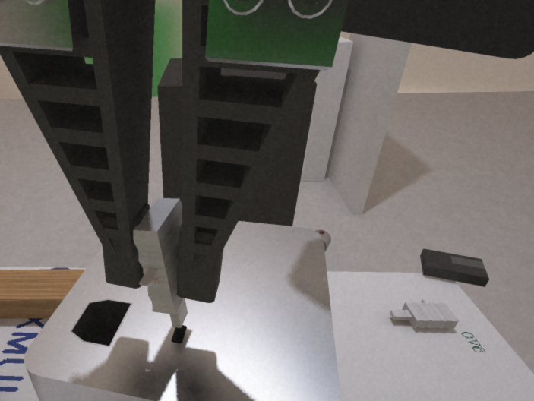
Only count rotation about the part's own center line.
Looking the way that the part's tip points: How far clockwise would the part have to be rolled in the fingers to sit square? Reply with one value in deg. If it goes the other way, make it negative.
-5
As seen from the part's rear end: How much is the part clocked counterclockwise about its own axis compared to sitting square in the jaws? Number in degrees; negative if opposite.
-5
